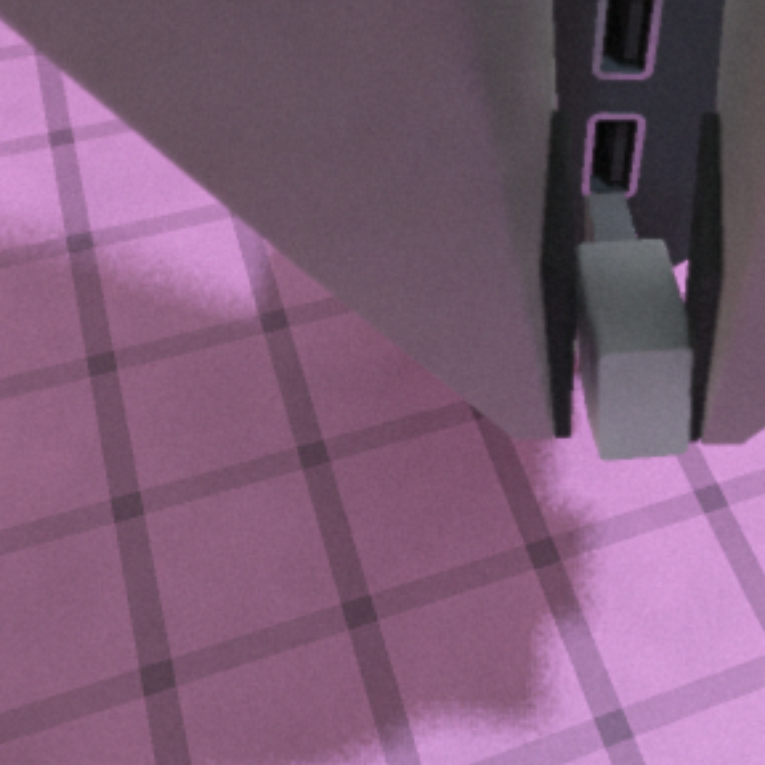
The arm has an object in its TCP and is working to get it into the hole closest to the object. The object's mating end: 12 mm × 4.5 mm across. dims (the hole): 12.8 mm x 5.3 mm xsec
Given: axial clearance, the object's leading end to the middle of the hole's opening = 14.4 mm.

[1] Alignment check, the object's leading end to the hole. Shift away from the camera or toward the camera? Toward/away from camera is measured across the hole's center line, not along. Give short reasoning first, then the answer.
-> Tip at (604, 237), hole at (612, 157)
Gap along the axis ≈ 14.4 mm
Pushed straight in, it lands at (596, 151)
Its miss has a component of 7.7 px toward the camera
Scale that way ≈ 5.79 px/mm
Offset = 7.7 / 5.79 = 1.3 mm
So: away
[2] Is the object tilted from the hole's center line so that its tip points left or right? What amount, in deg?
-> left, 4°
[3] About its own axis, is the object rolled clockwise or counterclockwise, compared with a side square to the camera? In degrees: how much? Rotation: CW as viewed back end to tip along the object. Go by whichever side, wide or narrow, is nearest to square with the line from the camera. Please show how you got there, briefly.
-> Across its tip, its midline runs from (585, 238) to (623, 235)
Square to the camera, that would run from (585, 241) to (623, 232)
So it's rolled about 12° clockwise
So: clockwise, 12°
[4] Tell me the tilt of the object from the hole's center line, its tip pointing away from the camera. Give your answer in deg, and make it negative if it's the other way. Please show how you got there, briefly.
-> If it were straight, the object would be seen about 48° from end-on
It's seen about 33° from end-on
Its back end leans 48 - 33 = 15° toward the camera, so its tip points away from the camera
So: 15
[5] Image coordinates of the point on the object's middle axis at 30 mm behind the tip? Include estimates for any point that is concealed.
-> (643, 400)
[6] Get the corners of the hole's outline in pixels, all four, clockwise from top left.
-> (595, 119), (638, 119), (628, 193), (588, 193)
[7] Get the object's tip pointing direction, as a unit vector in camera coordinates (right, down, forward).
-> [-0.12, -0.59, 0.80]
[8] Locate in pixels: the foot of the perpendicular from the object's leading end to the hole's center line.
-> (622, 242)
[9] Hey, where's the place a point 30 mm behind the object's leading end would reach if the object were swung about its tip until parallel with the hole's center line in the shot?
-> (625, 455)
